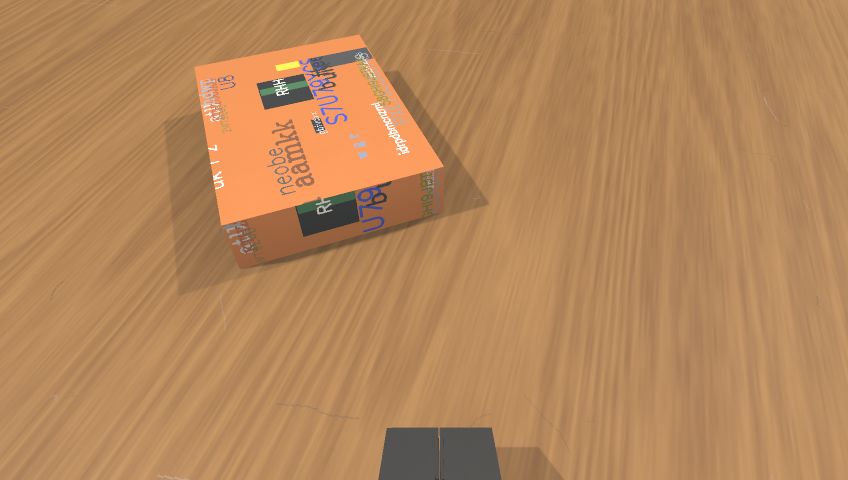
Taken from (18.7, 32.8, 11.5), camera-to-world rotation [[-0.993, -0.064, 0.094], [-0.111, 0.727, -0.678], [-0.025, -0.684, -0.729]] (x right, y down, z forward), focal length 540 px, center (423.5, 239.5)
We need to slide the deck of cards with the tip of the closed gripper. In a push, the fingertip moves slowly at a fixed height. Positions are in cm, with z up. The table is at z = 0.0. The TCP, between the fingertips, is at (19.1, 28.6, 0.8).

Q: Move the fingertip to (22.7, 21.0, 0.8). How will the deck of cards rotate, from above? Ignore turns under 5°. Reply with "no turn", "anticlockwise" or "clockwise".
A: no turn

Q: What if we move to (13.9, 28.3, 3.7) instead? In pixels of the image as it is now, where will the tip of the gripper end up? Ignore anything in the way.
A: (779, 394)

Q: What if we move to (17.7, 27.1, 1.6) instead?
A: (511, 370)

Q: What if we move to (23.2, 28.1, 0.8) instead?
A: (247, 411)

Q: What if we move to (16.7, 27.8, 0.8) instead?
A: (559, 428)
